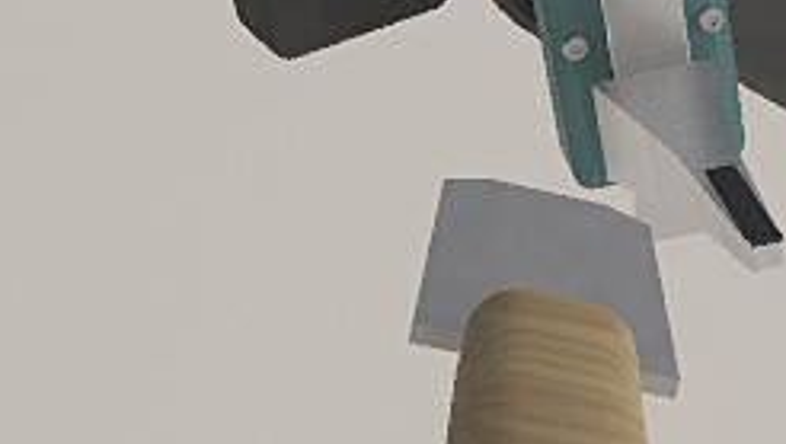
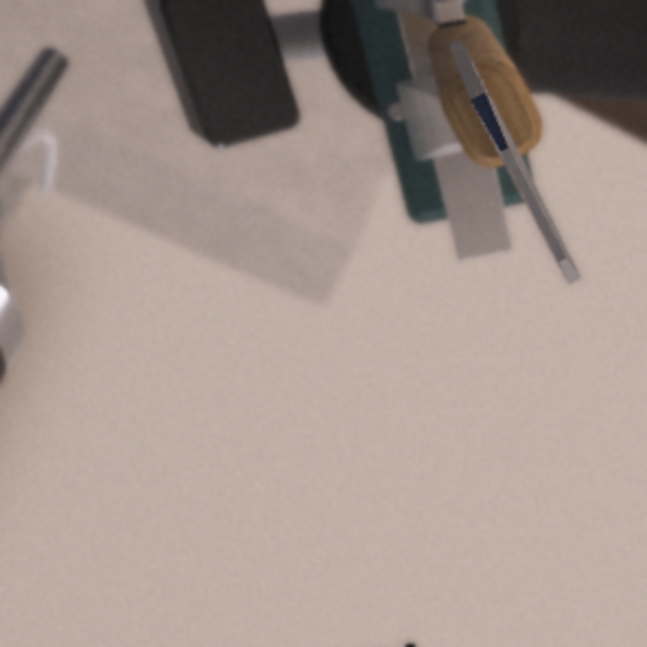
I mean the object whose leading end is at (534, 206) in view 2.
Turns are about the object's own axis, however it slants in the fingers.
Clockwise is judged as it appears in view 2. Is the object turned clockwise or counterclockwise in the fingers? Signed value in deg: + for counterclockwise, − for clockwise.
15
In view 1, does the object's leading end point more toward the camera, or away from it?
Away
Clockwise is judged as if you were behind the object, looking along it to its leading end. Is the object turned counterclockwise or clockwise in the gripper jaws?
Clockwise
